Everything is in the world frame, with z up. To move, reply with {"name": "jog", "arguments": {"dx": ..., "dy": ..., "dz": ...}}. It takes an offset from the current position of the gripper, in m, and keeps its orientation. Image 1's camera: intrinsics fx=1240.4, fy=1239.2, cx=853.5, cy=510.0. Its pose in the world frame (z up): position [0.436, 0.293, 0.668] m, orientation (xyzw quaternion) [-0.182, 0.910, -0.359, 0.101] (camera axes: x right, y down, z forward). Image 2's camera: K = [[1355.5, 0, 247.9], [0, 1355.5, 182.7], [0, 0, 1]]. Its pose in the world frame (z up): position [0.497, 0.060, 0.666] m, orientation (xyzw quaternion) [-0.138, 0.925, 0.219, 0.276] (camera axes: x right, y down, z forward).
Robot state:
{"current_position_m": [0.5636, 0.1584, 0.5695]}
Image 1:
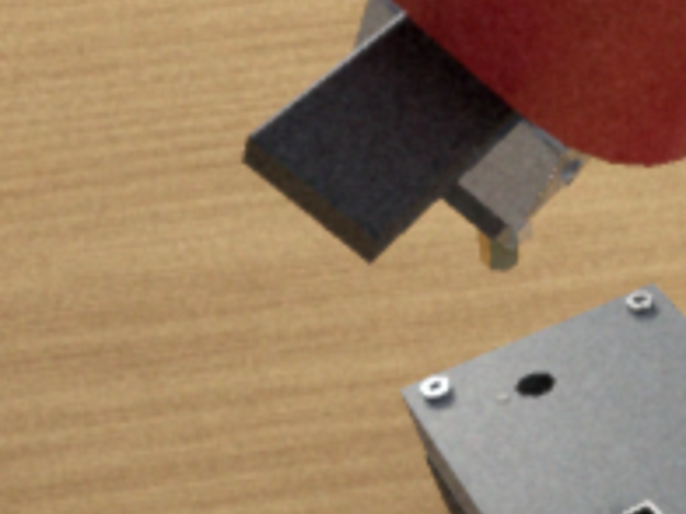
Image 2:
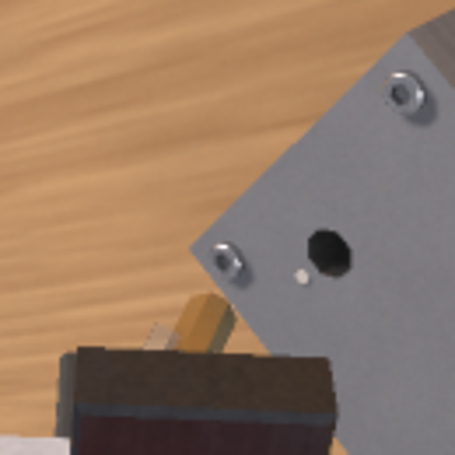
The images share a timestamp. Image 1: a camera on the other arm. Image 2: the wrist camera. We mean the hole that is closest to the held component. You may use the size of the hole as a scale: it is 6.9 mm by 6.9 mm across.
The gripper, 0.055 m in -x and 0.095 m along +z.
{"name": "jog", "arguments": {"dx": -0.0550, "dy": 0.0000, "dz": 0.0950}}
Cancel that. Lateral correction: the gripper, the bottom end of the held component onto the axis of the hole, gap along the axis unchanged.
{"name": "jog", "arguments": {"dx": -0.0014, "dy": 0.0022, "dz": 0.0000}}
